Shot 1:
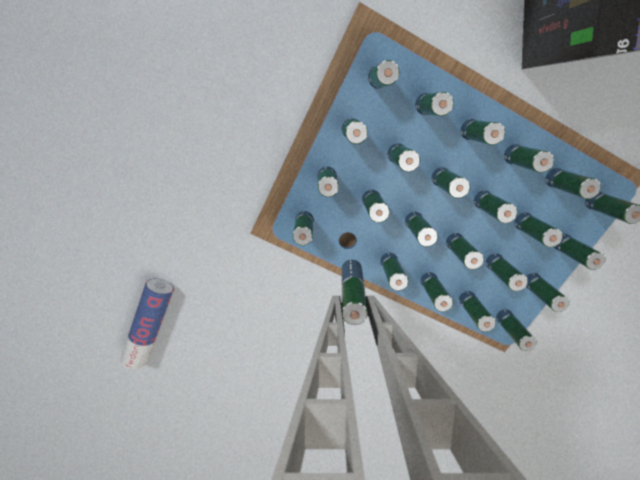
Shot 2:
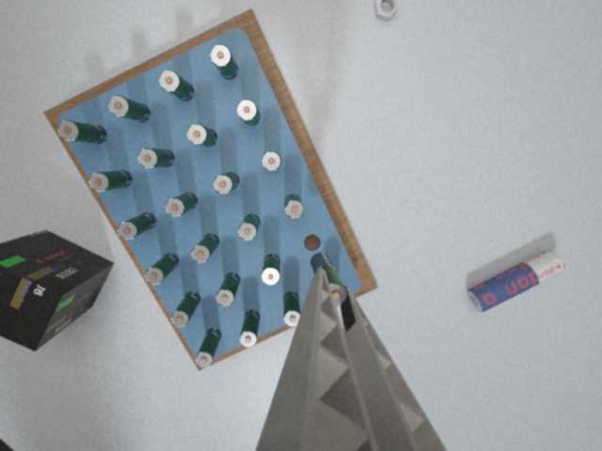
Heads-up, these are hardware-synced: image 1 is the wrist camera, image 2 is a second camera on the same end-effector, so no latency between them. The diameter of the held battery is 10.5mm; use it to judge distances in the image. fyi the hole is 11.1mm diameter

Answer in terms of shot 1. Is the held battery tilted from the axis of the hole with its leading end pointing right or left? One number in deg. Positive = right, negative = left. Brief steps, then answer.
Leading end at x=351, y=268
30 mm back along its center line: x=353, y=297
If it were straight, that would be at x=357, y=297
The difference has a component of 3.6 px left
At about 2.33 px/mm, that's 3.6 / 2.33 = 1.5 mm
Its rear end leans asin(1.5 / 30) = 3° that way, so its leading end points right
Answer: +3
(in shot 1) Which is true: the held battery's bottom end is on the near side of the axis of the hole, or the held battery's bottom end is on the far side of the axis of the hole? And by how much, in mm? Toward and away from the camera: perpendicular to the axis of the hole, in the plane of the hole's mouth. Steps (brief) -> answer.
Shot 1: leading end at x=351, y=268, hole at x=347, y=240
Shot 2: leading end at x=319, y=261, hole at x=312, y=242
Let g be the gap along the axis, d the offset away from shot 1's camera, and s the offset to the right in shot 1
s ≈ -0.8 mm
In shot 1 it looks 14.2 mm out along the axis: 0.35 g + 0.94 d = 14.2
In shot 2 it looks 11.0 mm out along the axis: 0.25 g - 0.68 d - 0.69 s = 11.0
Solving: g = 41.2 mm, d = -0.2 mm
Answer: 0.2 mm to the near side
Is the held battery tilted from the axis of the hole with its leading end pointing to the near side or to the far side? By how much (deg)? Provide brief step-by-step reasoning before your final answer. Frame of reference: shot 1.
Leading end at x=351, y=268
30 mm back along its center line: x=353, y=297
If it were straight, that would be at x=357, y=297
The difference has a component of 0.7 px to the near side
At about 2.06 px/mm, that's 0.7 / 2.06 = 0.3 mm
Its rear end leans asin(0.3 / 30) = 1° that way, so its leading end points to the far side
Answer: 1° to the far side
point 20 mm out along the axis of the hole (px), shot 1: x=350, y=253
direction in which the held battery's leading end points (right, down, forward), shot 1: [0.05, -0.34, 0.94]
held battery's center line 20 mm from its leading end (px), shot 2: x=326, y=274
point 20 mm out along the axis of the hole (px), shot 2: x=315, y=250
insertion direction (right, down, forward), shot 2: [-0.05, -0.19, 0.98]
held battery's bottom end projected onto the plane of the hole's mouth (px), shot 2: x=313, y=243
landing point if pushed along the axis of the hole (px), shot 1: x=346, y=240
